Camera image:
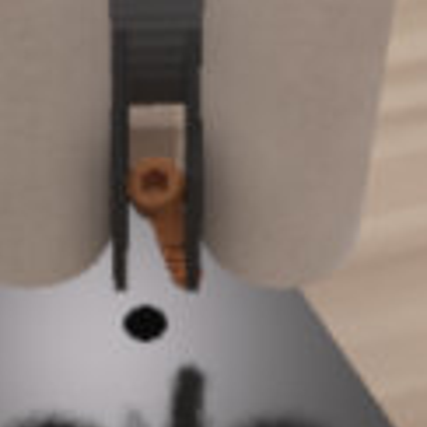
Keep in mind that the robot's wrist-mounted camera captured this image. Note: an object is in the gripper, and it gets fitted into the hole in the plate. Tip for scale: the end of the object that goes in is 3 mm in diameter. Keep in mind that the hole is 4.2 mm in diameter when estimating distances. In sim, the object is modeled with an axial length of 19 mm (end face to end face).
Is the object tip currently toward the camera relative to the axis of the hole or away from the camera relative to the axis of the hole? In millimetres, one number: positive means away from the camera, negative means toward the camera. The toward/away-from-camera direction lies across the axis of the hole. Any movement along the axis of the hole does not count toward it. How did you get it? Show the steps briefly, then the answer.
Bottom at x=187, y=275, hole at x=145, y=323
Gap along the axis ≈ 8.2 mm
Pushed straight in, it lands at x=186, y=326
Its miss has a component of 3.0 px toward the camera
Scale that way ≈ 9.05 px/mm
Offset = 3.0 / 9.05 = 0.3 mm
Final answer: -0.3
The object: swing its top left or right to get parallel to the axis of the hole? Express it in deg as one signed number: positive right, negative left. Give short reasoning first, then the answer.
Bottom at x=187, y=275
10 mm back along its center line: x=170, y=228
If it were straight, that would be at x=189, y=205
The difference has a component of 18.4 px left
At about 11.96 px/mm, that's 18.4 / 11.96 = 1.5 mm
Its top leans asin(1.5 / 10) = 9° that way, so its bottom points right
Final answer: 9
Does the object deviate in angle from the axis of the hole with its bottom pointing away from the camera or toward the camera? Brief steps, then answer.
Bottom at x=187, y=275
10 mm back along its center line: x=170, y=228
If it were straight, that would be at x=189, y=205
The difference has a component of 20.2 px toward the camera
At about 9.51 px/mm, that's 20.2 / 9.51 = 2.1 mm
Its top leans asin(2.1 / 10) = 12° that way, so its bottom points away from the camera
Final answer: Away
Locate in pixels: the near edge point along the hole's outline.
x=145, y=342
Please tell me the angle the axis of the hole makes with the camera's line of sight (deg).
34
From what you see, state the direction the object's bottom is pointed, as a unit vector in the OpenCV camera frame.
[0.16, 0.46, 0.88]
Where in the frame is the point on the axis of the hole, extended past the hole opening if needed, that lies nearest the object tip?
x=144, y=271
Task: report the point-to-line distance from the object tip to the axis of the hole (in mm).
3.8
